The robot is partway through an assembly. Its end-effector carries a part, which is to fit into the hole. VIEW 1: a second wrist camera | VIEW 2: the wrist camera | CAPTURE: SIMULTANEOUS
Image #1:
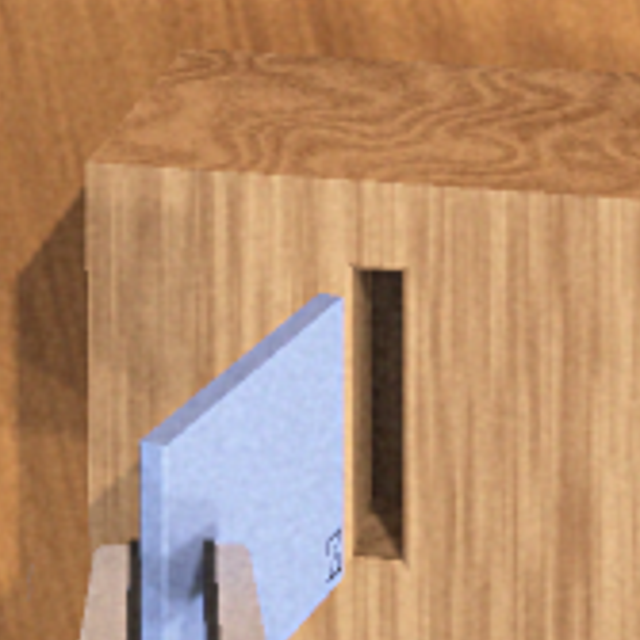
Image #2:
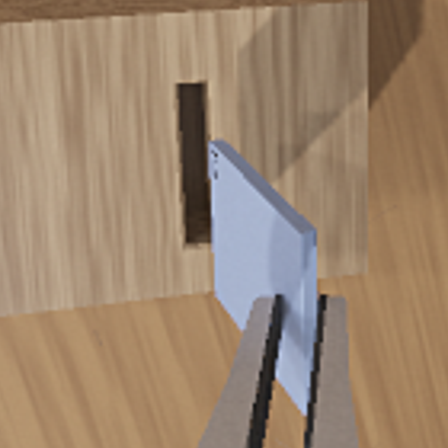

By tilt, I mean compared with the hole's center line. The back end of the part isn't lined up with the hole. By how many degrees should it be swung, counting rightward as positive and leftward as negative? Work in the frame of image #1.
+14°

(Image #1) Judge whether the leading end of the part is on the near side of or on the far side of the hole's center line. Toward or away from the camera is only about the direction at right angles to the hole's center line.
near side

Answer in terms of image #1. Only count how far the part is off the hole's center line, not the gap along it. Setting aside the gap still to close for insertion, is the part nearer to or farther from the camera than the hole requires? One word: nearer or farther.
nearer

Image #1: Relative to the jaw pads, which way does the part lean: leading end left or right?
right
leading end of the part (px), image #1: [332, 433]
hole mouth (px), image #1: [376, 416]
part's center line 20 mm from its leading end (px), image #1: [227, 536]
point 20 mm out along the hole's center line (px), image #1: [340, 522]
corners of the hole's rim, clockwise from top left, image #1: [351, 269], [401, 273], [401, 564], [351, 559]
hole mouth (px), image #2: [197, 166]
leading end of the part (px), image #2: [218, 217]
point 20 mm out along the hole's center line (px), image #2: [208, 224]
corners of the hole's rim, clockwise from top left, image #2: [177, 85], [208, 82], [215, 243], [186, 247]
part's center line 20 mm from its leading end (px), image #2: [272, 279]
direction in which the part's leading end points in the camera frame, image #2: [-0.47, -0.23, 0.85]
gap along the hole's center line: 11.4 mm
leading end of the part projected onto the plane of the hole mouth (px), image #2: [211, 185]
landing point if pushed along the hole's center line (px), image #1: [353, 378]
